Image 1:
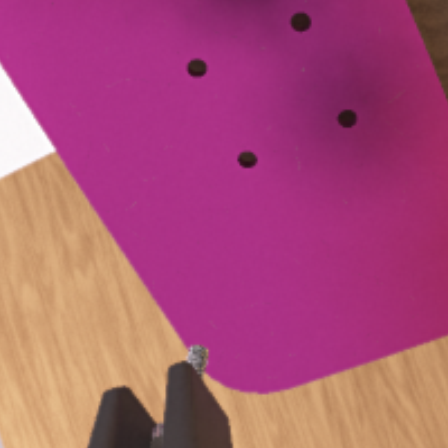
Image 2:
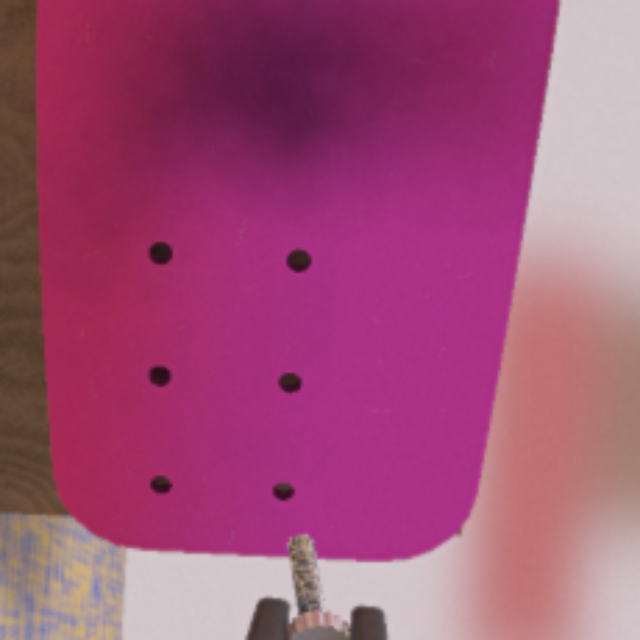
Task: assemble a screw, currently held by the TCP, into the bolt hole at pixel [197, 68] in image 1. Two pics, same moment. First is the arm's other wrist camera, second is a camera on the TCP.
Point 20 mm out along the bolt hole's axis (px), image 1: (186, 106)

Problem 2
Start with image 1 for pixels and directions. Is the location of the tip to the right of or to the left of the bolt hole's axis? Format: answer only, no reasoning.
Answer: Right

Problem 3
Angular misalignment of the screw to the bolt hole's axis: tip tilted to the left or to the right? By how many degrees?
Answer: Unclear from this view: probably between 19 degrees left and 16 degrees right. A closer look or another angle would help.
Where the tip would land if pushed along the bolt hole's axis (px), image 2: (302, 295)
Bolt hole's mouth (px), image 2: (290, 382)
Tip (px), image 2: (300, 544)

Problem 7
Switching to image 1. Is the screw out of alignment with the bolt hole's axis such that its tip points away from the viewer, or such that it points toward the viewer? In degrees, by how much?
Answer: Hard to tell from this view: probably between 11 degrees toward and 27 degrees away. A closer look or another angle would help.
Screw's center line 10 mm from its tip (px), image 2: (309, 598)
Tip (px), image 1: (199, 351)
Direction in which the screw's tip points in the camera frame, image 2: [-0.17, -0.52, 0.84]
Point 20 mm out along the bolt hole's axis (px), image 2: (288, 440)

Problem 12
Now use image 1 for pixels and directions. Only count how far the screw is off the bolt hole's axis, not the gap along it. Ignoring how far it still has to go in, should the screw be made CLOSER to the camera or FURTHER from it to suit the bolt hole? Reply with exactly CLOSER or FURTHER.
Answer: CLOSER

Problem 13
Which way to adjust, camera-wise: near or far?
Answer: Near.
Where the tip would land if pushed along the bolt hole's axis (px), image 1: (230, 137)
